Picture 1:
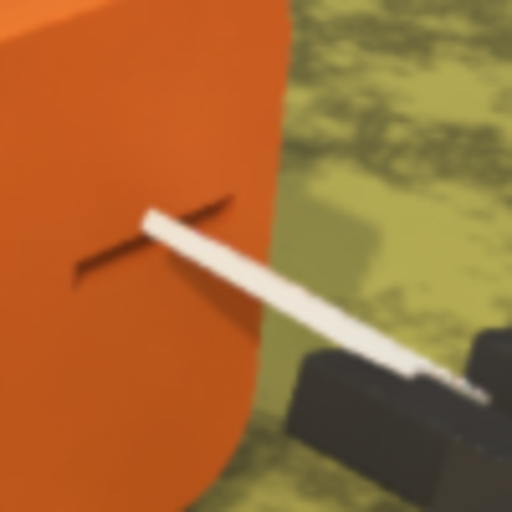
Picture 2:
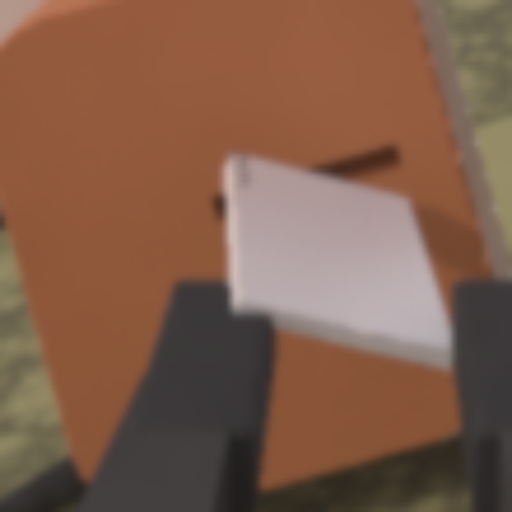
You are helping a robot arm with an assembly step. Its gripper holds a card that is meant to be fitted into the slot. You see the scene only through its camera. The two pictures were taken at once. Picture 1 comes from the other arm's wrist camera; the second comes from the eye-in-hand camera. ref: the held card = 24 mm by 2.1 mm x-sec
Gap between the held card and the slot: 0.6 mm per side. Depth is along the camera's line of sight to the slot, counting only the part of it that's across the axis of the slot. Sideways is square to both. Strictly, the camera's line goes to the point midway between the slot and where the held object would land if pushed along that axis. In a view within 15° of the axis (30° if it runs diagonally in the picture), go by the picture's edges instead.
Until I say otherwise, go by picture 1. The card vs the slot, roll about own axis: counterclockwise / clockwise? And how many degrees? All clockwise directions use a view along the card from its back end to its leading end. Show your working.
Across its leading end, its midline runs from x=185, y=249 to x=195, y=231
Matched to the slot, that would run from x=188, y=248 to x=192, y=231
So it's rolled about 34° clockwise
Final answer: 34 deg clockwise
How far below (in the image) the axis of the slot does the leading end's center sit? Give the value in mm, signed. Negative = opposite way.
-1.7
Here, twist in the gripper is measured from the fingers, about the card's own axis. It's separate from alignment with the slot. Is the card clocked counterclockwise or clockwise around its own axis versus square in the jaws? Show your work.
Across its leading end, its midline runs from x=185, y=249 to x=195, y=231
Square in the fingers, that would run from x=187, y=249 to x=193, y=231
So it's rolled about 19° clockwise
Final answer: clockwise
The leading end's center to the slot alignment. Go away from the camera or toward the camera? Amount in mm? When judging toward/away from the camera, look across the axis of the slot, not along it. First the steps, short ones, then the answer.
Picture 1: leading end at x=190, y=240, slot at x=156, y=241
Picture 2: leading end at x=317, y=182, slot at x=307, y=182
Let g be the gap along the axis, d the offset away from picture 1's camera, and s the offset downward in picture 1
s ≈ -1.7 mm
In picture 1 it looks 3.1 mm out along the axis: 0.82 g + 0.57 d = 3.1
In picture 2 it looks 1.3 mm across the axis (right is positive): 0.98 d - 0.21 s = 1.3
Solving: g = 3.1 mm, d = 1.0 mm
Final answer: 1.0 mm toward
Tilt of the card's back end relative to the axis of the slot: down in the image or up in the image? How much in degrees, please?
2 deg down
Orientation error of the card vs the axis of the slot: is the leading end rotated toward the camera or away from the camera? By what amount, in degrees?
9 deg toward
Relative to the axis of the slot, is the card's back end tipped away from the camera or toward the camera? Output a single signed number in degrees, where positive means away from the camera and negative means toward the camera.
9
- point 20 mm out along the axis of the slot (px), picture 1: x=304, y=318
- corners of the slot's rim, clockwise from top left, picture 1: x=74, y=263, x=236, y=192, x=233, y=220, x=72, y=292
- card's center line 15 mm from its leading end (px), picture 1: x=308, y=308
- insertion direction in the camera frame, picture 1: [-0.68, -0.27, 0.69]
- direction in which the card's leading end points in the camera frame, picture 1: [-0.74, -0.36, 0.57]
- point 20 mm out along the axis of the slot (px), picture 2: x=299, y=253
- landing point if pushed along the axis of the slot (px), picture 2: x=318, y=172
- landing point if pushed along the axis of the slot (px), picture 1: x=168, y=229
